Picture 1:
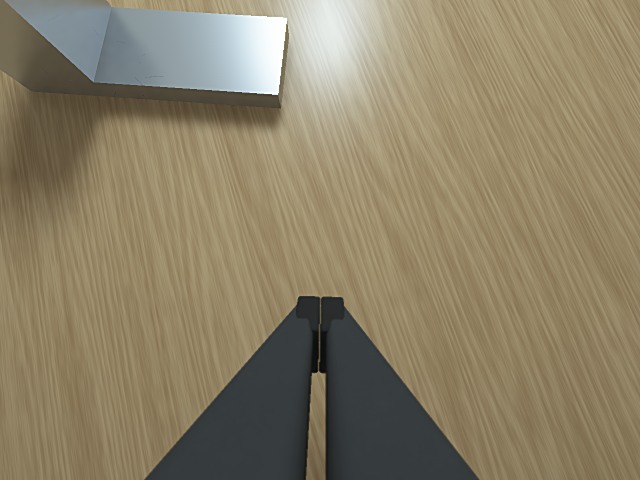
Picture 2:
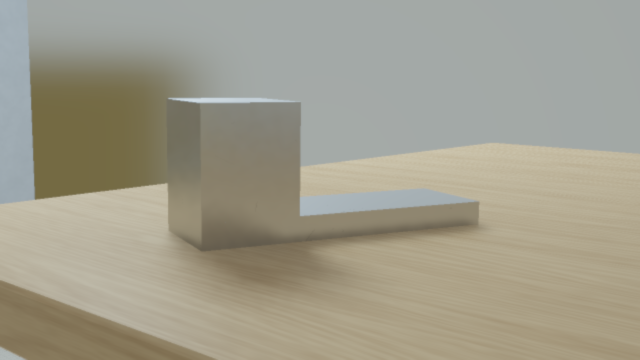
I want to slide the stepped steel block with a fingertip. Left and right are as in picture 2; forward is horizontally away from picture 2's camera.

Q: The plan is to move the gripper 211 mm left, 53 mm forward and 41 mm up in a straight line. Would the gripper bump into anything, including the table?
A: No.
